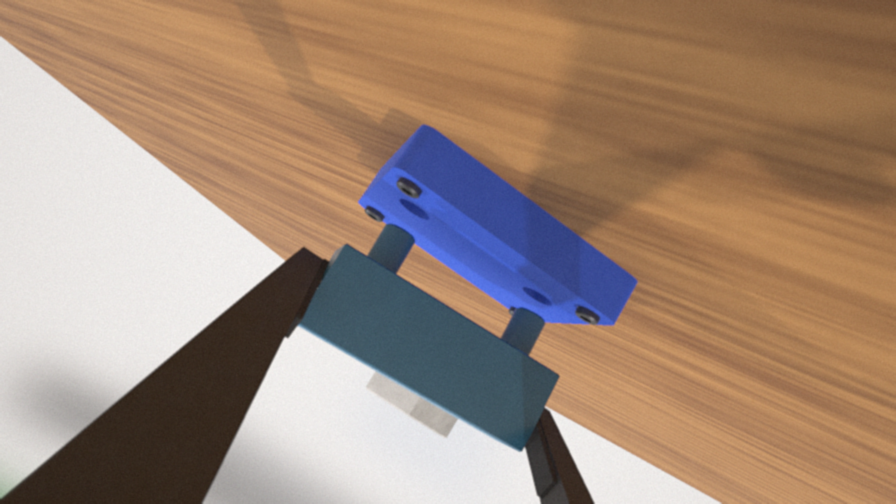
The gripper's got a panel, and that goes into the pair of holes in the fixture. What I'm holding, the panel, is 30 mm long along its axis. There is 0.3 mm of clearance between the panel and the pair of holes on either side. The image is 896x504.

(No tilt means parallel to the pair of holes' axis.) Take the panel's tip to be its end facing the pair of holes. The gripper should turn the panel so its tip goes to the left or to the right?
So the tip goes to the right.
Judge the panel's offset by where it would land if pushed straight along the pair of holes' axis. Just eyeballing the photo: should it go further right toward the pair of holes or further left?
It should go further left.
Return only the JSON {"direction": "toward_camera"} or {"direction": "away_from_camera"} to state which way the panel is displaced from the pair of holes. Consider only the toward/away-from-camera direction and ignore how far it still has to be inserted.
{"direction": "toward_camera"}
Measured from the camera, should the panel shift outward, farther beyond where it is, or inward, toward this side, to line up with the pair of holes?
Outward
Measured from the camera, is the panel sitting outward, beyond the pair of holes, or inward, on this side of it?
Inward
